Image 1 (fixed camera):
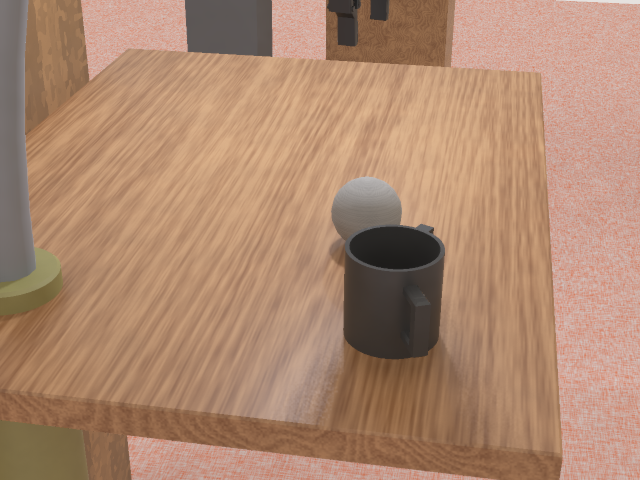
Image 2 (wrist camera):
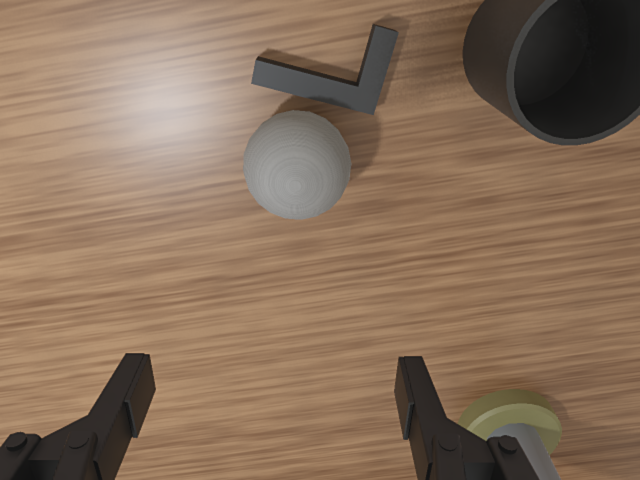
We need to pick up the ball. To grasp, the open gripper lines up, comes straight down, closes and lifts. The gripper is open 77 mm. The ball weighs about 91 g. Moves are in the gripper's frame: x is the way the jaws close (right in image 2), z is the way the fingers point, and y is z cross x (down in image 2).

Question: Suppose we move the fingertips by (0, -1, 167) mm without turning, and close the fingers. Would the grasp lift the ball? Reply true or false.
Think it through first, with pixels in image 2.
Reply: Open fingertips: (231, 178) and (356, 180)
Their height above the table: 38 mm
Way in: clear.
The fingers overlap it by 29 mm from their tips.
Width at the pads: 65 mm
Once gripped, the pads press on it about 10° from head-on.
Weight: about 91 g
Center of mass: (297, 166), 7 mm horizontally from the middle of where it's gripped
The pads can hold that.
Answer: true

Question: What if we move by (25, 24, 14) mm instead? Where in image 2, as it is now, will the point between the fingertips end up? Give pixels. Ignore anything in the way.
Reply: (348, 395)

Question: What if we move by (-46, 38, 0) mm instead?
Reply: (147, 452)

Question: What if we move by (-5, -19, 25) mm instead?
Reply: (263, 281)

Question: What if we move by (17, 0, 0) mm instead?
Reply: (327, 373)
